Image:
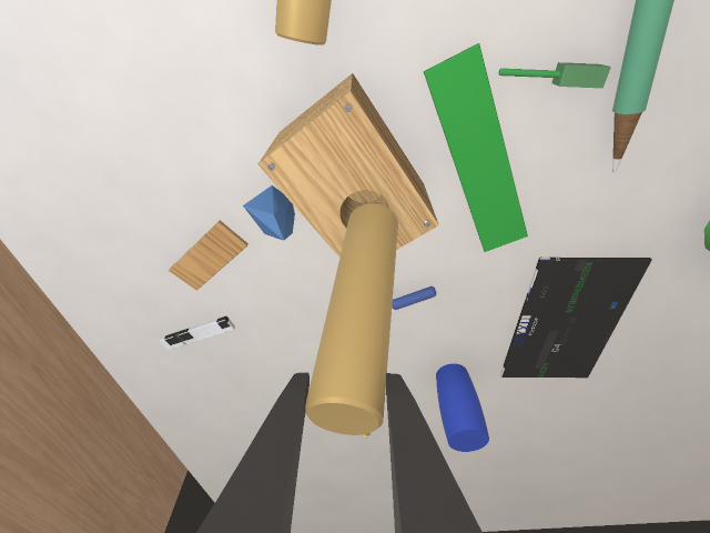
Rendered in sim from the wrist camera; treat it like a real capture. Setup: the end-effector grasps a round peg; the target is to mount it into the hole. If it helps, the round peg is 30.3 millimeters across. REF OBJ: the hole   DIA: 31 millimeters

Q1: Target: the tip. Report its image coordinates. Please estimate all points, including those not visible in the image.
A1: [373, 222]

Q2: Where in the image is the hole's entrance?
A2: [365, 213]

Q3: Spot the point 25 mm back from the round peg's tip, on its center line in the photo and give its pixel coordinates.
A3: [369, 249]

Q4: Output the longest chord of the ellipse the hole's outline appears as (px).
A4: 50

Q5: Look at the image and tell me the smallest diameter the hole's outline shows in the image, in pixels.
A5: 45

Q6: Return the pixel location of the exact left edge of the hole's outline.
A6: [340, 215]

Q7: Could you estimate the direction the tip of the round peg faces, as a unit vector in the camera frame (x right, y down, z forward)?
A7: [0.13, -0.69, 0.71]

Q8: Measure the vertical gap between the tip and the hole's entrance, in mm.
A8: 3.9

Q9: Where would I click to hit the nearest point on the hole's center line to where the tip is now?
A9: [365, 216]

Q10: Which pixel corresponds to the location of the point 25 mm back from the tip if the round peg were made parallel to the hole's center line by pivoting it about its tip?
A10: [374, 244]

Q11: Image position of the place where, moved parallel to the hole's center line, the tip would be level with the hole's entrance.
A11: [373, 219]

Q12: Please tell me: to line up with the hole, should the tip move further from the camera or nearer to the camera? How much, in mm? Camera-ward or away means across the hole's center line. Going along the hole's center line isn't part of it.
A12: 4.5 mm nearer

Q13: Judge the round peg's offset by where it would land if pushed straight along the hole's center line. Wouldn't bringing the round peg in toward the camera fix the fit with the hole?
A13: Yes

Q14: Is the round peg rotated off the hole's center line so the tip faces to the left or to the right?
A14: Right

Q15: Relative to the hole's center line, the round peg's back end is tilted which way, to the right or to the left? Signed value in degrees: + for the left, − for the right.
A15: 7

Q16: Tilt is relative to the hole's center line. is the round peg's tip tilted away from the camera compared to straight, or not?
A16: no
